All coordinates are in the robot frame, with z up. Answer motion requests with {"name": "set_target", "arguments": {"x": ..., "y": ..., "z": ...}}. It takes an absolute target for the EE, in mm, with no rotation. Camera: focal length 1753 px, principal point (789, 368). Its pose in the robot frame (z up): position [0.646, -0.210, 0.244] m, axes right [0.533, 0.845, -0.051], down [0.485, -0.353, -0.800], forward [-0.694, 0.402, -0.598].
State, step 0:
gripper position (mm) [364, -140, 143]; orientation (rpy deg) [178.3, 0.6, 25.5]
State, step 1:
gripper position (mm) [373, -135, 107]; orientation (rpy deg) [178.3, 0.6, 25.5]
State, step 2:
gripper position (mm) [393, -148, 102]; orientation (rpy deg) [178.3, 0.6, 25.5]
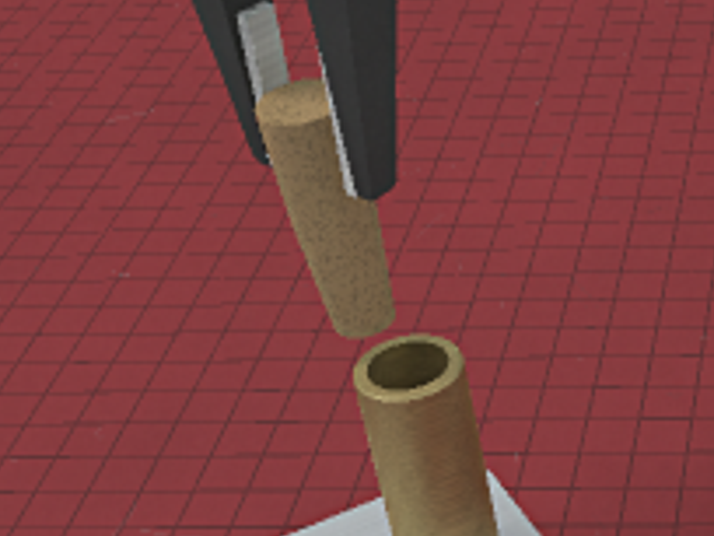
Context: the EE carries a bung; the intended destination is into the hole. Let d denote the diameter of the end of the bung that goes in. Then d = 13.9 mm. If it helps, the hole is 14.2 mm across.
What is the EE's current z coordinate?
102
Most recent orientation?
[178.3, 0.6, 25.5]
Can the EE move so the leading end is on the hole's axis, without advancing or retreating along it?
{"name": "set_target", "arguments": {"x": 401, "y": -145, "z": 102}}
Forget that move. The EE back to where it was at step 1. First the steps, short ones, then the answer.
Now at [393, -148, 102]
Move by [-20, 13, 5]
x: 393 - 20 = 373
y: -148 + 13 = -135
z: 102 + 5 = 107
So: {"name": "set_target", "arguments": {"x": 373, "y": -135, "z": 107}}
